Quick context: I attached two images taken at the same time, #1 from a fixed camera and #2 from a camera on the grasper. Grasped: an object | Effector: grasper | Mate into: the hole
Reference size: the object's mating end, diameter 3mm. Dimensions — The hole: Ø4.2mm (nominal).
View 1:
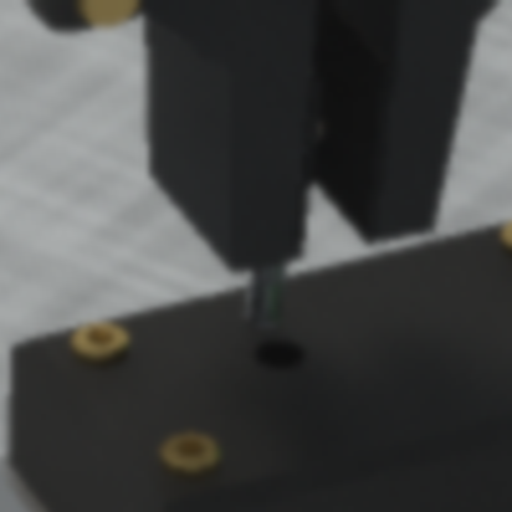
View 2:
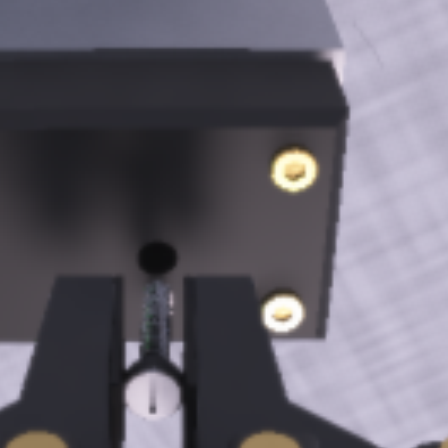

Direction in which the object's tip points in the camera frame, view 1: [-0.10, 0.68, 0.73]
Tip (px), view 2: (157, 293)
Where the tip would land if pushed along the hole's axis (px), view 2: (157, 287)

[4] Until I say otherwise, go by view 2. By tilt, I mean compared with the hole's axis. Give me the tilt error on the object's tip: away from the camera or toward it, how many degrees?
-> Away from the camera, 4.1°

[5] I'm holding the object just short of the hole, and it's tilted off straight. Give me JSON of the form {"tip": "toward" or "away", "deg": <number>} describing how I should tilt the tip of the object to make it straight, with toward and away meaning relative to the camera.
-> {"tip": "toward", "deg": 4.1}
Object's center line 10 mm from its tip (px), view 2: (155, 346)
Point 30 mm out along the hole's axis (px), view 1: (294, 28)

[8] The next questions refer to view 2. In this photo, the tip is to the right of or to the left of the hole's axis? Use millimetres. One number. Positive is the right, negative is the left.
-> -0.2
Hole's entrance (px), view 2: (157, 258)
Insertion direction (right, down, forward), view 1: [-0.02, 0.71, 0.71]
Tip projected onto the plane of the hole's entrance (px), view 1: (260, 332)
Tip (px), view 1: (261, 318)
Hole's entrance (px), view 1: (279, 354)

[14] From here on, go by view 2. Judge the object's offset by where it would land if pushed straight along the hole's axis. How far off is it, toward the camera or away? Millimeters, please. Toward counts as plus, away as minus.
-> -3.5 mm

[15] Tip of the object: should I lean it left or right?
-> Left.
